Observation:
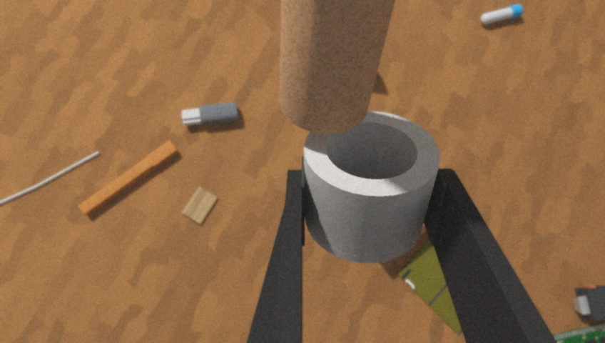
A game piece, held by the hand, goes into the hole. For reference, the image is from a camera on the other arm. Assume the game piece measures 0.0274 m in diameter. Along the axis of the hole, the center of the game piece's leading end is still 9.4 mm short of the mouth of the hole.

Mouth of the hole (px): (371, 148)
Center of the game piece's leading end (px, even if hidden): (323, 102)
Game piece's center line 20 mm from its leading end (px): (331, 48)
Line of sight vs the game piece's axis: 47°
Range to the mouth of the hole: 13.1 cm
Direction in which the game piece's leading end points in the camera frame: [-0.06, 0.60, 0.79]
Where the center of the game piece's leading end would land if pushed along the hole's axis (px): (323, 127)
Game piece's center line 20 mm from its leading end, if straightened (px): (325, 40)

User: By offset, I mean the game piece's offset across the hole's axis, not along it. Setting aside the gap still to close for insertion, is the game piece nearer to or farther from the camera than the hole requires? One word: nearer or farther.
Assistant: farther

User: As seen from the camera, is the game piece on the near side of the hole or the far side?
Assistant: far

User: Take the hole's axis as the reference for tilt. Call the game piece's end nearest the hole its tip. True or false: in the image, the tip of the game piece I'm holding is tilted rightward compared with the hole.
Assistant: False

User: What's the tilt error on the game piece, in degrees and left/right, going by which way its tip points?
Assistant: 5° left

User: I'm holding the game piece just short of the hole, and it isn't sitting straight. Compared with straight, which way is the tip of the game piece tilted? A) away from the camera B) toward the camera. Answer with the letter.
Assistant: A

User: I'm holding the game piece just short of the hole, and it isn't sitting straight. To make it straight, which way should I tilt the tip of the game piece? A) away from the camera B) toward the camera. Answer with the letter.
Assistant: B
